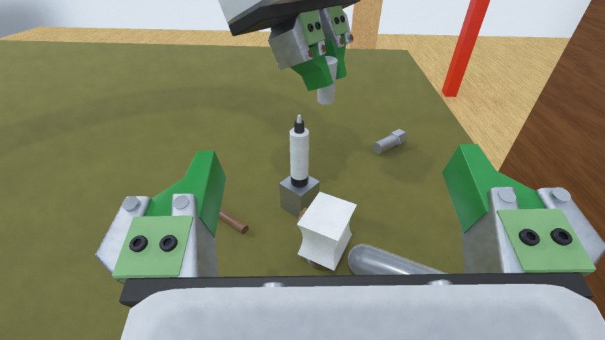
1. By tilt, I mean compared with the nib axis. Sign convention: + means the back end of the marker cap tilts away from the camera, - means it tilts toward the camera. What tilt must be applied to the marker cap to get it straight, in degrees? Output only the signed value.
+7

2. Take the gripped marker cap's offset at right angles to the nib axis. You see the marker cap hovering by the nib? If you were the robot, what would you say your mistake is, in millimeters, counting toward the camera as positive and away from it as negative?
-19.9 mm

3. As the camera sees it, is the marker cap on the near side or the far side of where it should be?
the far side

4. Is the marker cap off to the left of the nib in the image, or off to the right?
It's off to the right.

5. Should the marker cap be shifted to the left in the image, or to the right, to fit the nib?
It should be shifted to the left.
